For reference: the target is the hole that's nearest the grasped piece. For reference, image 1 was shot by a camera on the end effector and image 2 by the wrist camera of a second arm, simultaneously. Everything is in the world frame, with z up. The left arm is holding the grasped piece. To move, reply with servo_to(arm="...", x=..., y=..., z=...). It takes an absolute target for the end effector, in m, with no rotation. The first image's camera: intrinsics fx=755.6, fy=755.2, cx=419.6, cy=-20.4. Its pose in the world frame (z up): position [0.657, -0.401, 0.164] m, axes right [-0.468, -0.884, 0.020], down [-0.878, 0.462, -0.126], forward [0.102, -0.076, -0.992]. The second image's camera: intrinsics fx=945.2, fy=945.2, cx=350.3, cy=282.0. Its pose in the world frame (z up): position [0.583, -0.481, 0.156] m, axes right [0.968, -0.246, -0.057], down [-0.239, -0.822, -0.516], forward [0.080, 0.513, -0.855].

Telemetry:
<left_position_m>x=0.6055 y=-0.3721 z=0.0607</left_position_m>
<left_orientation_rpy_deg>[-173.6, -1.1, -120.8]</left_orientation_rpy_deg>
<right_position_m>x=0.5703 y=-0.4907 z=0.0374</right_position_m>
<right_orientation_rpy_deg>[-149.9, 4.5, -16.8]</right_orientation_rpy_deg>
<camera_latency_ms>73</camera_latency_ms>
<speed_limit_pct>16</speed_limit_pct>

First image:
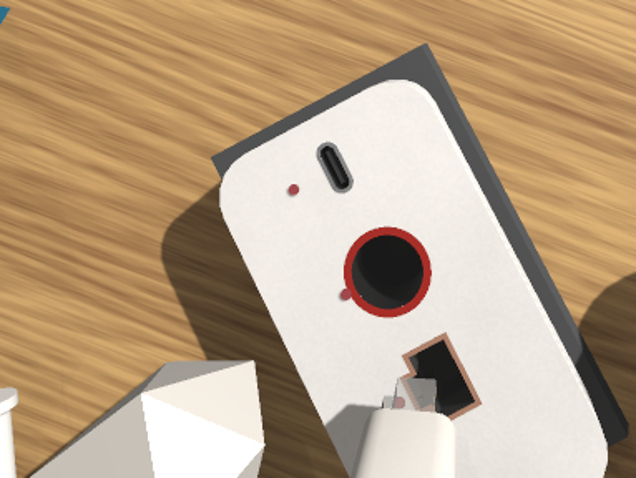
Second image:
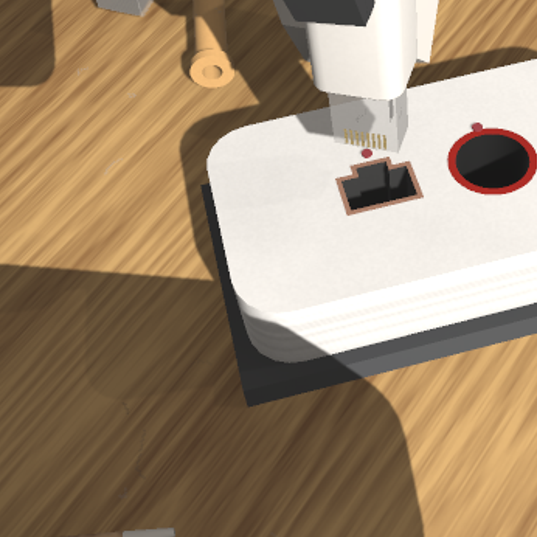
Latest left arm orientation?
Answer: [-173.6, -1.1, -120.8]
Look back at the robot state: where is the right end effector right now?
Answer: x=0.5703 y=-0.4907 z=0.0374
